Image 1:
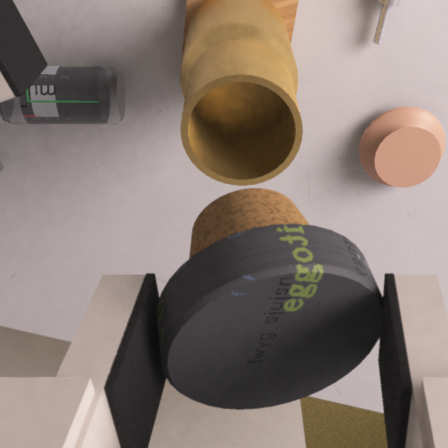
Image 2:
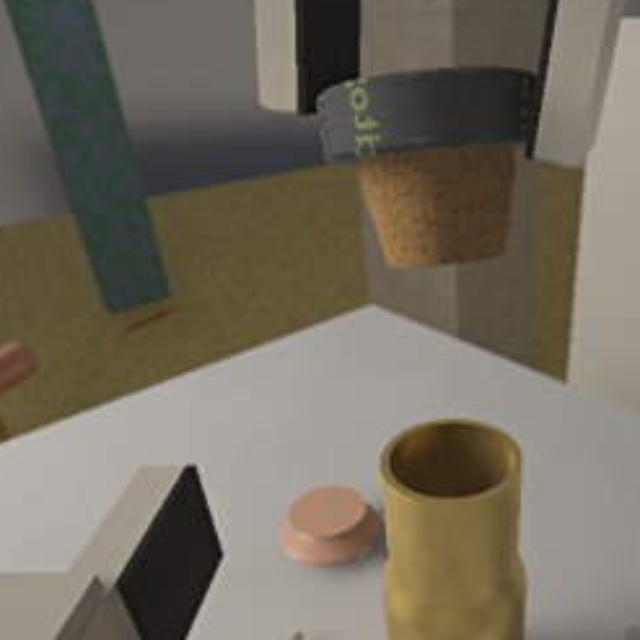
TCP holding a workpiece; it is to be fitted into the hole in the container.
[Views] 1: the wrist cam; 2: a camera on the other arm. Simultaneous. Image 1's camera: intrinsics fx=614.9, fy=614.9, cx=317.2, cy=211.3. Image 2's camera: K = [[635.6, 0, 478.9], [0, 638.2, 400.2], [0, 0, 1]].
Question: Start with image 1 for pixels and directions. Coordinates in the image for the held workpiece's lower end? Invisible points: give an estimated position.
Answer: (247, 230)
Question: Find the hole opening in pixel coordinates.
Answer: (242, 132)
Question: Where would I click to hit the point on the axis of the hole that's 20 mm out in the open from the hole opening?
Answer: (243, 163)
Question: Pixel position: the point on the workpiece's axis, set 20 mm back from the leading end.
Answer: (265, 296)
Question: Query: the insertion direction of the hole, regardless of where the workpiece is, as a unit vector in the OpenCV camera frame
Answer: [-0.12, -0.53, 0.84]
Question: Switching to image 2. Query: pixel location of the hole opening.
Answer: (451, 457)
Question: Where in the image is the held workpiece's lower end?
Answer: (447, 258)
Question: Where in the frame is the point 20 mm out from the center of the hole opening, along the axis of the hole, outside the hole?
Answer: (449, 390)
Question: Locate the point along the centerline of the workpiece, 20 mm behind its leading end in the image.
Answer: (436, 158)
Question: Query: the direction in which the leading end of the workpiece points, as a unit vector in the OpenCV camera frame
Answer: [0.09, 0.94, 0.32]
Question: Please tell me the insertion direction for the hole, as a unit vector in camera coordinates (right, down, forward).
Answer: [0.00, 0.85, 0.52]
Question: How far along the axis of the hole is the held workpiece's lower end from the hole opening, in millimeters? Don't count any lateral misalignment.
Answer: 53 mm
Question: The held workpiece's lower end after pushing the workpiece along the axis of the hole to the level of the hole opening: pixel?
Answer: (451, 457)
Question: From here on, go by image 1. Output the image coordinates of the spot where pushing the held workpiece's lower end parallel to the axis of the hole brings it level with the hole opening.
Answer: (242, 133)
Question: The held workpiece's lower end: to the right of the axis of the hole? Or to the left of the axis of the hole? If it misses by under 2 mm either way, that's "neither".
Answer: neither
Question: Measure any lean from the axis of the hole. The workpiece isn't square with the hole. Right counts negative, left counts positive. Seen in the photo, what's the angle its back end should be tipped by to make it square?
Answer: 9°
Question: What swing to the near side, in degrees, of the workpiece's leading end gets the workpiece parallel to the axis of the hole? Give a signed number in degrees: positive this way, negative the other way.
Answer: -11
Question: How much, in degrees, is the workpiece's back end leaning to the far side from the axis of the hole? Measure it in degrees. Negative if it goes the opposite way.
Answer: +11
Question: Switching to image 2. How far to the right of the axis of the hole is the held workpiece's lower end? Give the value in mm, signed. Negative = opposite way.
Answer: 0
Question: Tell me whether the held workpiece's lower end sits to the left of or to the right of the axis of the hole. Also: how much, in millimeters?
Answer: 0 mm
